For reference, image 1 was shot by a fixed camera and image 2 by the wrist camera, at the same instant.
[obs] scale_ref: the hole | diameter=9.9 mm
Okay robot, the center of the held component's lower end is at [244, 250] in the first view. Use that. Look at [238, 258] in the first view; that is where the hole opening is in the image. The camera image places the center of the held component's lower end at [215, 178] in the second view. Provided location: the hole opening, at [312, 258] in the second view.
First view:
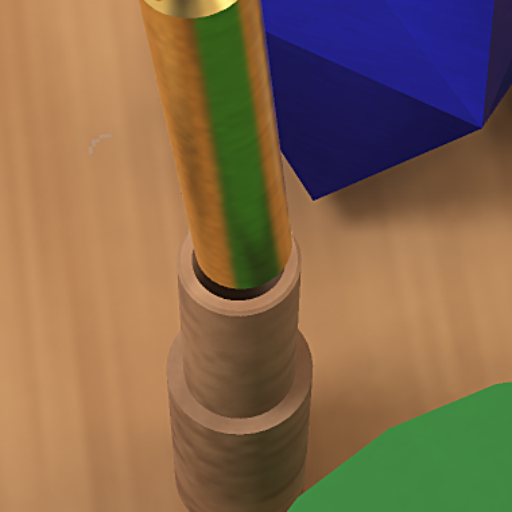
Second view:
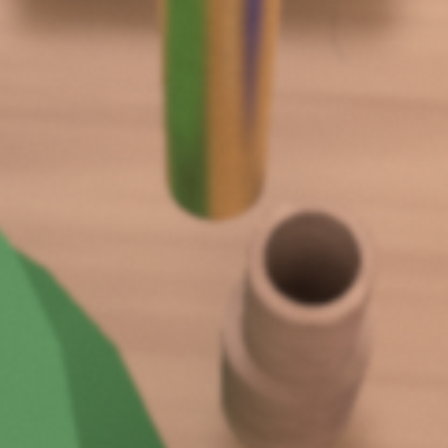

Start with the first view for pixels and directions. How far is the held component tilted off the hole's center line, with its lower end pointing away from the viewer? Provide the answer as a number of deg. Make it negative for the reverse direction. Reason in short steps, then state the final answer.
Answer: If it were straight, the held component would be seen about 29° from end-on
It's seen about 29° from end-on
Its rear end leans 29 - 29 = 0°
Answer: 0

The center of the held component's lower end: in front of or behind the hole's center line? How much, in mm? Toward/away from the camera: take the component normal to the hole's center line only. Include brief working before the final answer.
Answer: The first view: lower end at [244, 250], hole at [238, 258]
The second view: lower end at [215, 178], hole at [312, 258]
Let g be the gap along the axis, d the offset away from the first view's camera, and s the offset to the right in the first view
s ≈ 0.5 mm
In the first view it looks 0.8 mm out along the axis: 0.49 g + 0.87 d = 0.8
In the second view it looks -9.9 mm across the axis (right is positive): 1.0 d = -9.9
Solving: g = 19.2 mm, d = -9.9 mm
Answer: 9.9 mm in front

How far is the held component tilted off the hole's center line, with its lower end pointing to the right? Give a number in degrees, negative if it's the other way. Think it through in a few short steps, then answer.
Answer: Lower end at [244, 250]
30 mm back along its center line: [213, 72]
If it were straight, that would be at [244, 65]
The difference has a component of 31.2 px to the left
At about 12.47 px/mm, that's 31.2 / 12.47 = 2.5 mm
Its rear end leans asin(2.5 / 30) = 5° that way, so its lower end points to the right
Answer: 5

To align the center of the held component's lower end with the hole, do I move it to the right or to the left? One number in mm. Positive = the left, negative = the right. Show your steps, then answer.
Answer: Lower end at [244, 250], hole at [238, 258]
Gap along the axis ≈ 19.4 mm
Pushed straight in, it lands at [244, 343]
Its miss has a component of 5.1 px to the right
Scale that way ≈ 9.61 px/mm
Offset = 5.1 / 9.61 = 0.5 mm
Answer: 0.5

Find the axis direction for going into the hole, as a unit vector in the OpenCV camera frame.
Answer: [0.08, 0.38, 0.92]

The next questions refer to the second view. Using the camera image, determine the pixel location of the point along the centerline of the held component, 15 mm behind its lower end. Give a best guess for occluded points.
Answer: [217, 103]

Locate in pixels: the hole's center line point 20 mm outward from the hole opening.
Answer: [324, 192]

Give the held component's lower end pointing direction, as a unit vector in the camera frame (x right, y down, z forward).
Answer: [-0.02, 0.55, 0.83]

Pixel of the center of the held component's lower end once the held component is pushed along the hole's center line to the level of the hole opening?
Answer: [213, 244]
